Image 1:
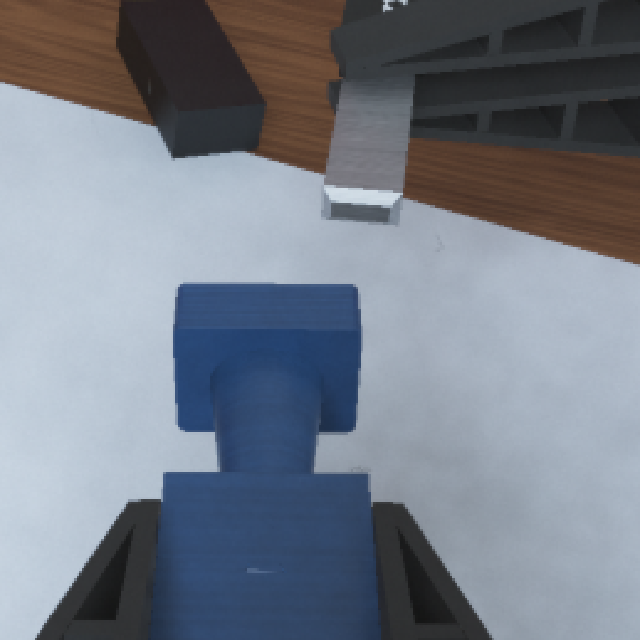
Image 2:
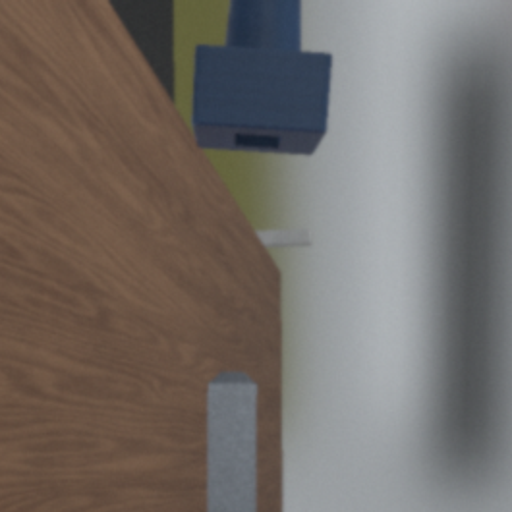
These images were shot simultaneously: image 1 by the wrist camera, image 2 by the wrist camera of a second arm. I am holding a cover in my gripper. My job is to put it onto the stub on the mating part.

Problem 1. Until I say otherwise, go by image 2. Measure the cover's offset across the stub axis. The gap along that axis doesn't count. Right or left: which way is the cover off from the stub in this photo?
It's off to the right.
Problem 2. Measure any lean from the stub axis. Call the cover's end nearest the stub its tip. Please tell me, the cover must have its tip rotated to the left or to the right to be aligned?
To the right.
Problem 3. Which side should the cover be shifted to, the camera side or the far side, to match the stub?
The camera side, 8.7 mm.
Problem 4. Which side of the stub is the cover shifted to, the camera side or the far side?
The far side, 8.7 mm.
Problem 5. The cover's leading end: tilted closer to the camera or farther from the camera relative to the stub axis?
farther
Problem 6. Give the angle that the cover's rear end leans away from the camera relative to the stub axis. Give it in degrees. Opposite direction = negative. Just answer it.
-8
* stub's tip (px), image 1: [360, 212]
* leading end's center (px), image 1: [267, 335]
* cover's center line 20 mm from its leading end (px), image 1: [266, 454]
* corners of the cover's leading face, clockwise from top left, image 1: [176, 281], [359, 282], [352, 385], [181, 384]
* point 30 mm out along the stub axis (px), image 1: [338, 365]
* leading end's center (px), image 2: [257, 141]
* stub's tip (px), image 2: [232, 374]
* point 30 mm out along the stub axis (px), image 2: [233, 113]
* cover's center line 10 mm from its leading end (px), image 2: [262, 54]
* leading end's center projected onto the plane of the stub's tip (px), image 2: [255, 377]
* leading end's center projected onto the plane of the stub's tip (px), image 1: [297, 188]
